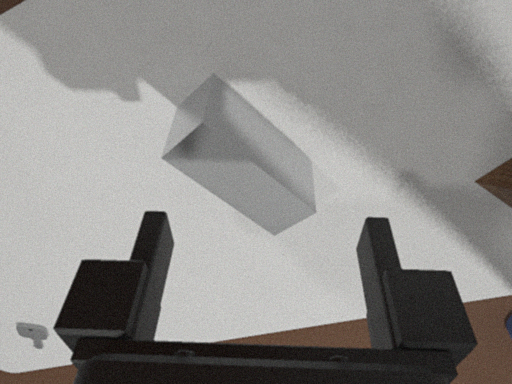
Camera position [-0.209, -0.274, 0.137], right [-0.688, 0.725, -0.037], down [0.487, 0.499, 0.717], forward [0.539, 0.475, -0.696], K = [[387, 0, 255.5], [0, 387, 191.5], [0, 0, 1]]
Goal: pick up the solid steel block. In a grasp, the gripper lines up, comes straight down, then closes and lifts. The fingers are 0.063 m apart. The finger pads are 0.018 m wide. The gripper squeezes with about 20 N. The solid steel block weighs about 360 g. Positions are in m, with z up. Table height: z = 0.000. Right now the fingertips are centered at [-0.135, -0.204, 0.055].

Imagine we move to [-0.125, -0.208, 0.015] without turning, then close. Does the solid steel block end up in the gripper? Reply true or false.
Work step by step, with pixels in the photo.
Open fingertips: [169, 157] and [320, 160]
Their height above the table: 0.015 m
Way in: clear.
The fingers overlap it by 0.017 m from their tips.
Width at the pads: 0.046 m
Once gripped, the pads press on it head-on.
Weight: about 360 g
Center of mass: [245, 159], 0.001 m horizontally from the middle of where it's gripped
The pads can hold that.
Answer: true

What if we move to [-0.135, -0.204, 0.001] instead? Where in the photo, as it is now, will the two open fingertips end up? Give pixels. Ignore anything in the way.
[195, 129] and [341, 132]

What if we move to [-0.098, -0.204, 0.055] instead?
[118, 267] and [281, 272]

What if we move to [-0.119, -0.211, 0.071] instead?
[116, 274] and [313, 280]

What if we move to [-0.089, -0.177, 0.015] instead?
[179, 228] and [303, 232]

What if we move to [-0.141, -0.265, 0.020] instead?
[45, 42] and [243, 45]

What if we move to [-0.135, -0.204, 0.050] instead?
[174, 215] and [357, 220]

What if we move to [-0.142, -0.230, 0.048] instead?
[118, 158] and [323, 163]

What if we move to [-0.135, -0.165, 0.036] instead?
[256, 231] and [408, 236]
